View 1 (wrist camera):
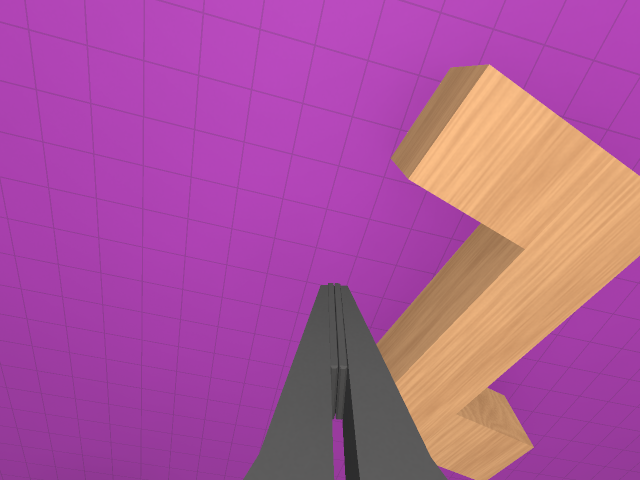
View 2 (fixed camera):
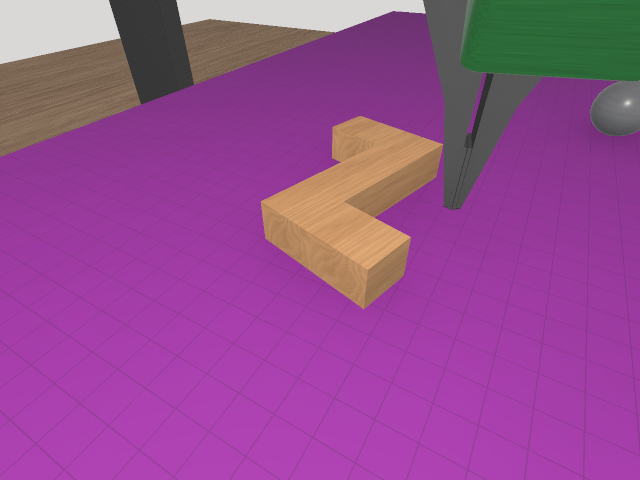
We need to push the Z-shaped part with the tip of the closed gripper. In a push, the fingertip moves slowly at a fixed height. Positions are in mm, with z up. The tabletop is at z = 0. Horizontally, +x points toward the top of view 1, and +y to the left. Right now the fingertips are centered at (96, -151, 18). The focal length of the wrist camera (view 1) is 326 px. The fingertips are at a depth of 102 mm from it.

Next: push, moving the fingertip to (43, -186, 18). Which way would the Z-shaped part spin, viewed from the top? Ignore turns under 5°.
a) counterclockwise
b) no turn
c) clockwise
a

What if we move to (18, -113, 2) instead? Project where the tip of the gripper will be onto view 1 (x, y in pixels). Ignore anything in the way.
(246, 419)
